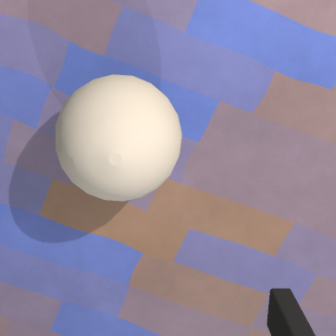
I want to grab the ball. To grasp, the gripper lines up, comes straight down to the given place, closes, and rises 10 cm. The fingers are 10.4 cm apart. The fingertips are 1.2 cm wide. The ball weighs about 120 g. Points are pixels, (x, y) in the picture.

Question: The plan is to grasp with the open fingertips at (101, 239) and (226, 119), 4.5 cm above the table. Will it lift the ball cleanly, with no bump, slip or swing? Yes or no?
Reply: No
